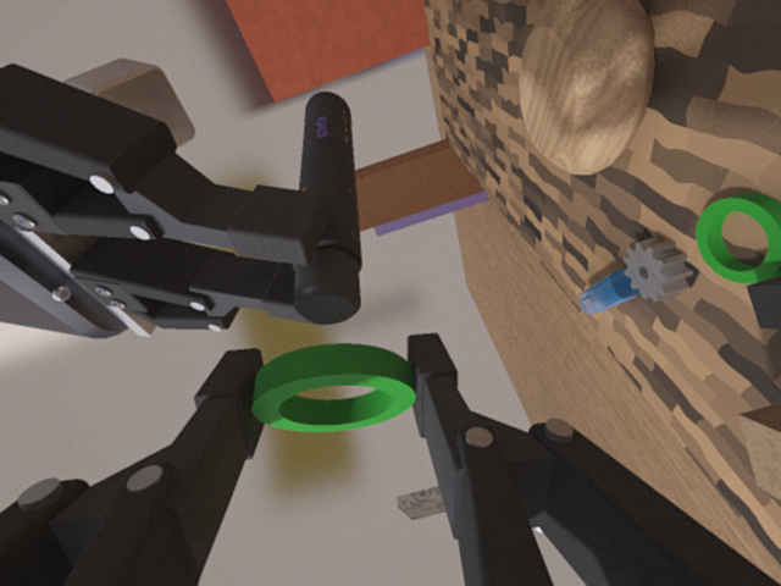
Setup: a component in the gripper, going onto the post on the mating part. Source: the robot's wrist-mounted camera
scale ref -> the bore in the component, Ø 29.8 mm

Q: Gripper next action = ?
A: Shift the component 8.1 mm toward the camera. Then guide it straight on.

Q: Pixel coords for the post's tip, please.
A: [328, 310]

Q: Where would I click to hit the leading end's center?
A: [337, 379]

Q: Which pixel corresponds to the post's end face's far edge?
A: [328, 324]

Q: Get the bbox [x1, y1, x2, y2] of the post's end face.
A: [300, 295, 354, 324]

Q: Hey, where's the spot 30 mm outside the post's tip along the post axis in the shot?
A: [327, 414]

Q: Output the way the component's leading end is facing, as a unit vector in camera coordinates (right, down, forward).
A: [-0.13, -0.79, 0.60]

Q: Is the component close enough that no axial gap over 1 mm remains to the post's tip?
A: no

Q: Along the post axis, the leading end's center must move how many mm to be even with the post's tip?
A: 18.0 mm

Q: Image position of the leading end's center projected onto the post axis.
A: [327, 368]

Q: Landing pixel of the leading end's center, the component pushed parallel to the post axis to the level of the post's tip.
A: [336, 325]
